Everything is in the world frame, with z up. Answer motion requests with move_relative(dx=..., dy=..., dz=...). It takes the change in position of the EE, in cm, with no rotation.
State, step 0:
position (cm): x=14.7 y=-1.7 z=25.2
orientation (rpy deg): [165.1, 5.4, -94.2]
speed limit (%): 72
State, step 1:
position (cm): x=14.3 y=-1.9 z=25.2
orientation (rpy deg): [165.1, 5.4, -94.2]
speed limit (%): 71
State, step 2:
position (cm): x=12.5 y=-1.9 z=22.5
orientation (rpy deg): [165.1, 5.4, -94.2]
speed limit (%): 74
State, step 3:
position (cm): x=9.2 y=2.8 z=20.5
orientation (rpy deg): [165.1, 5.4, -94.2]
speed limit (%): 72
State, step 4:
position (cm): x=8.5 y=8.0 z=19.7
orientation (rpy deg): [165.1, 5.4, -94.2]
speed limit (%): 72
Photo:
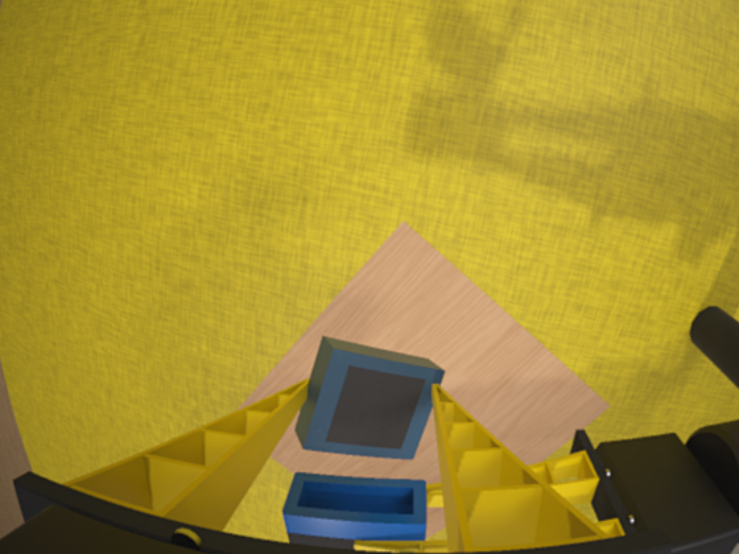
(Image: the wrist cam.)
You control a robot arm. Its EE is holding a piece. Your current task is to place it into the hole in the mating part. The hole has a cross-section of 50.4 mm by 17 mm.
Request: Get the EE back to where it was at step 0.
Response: move_relative(dx=6.2, dy=-9.7, dz=5.5)
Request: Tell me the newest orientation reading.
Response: [165.1, 5.4, -94.2]
